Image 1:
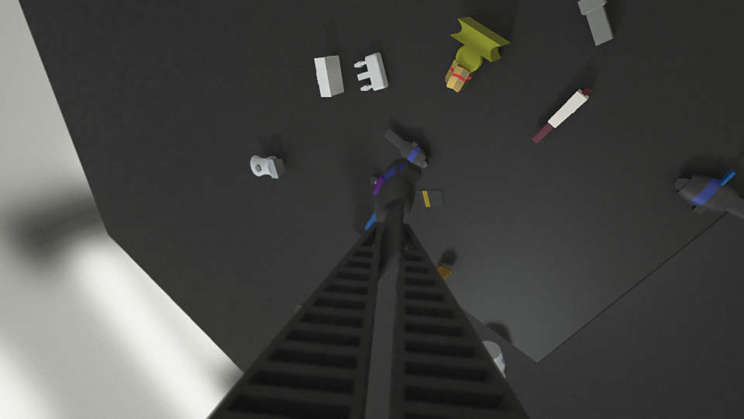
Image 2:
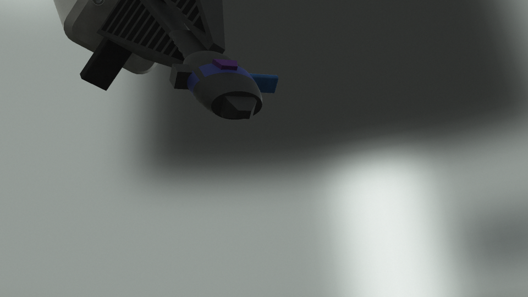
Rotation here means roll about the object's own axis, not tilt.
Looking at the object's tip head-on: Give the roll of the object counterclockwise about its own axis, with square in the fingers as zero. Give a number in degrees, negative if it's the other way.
24.9
